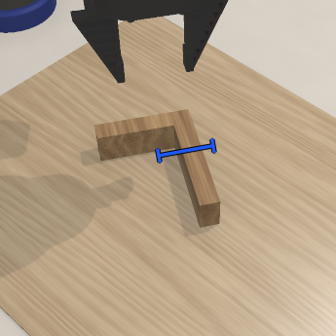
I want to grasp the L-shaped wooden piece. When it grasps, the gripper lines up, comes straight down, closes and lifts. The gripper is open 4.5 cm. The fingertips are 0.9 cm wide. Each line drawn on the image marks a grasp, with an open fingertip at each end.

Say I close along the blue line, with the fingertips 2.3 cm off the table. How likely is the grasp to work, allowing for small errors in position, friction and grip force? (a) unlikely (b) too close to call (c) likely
c
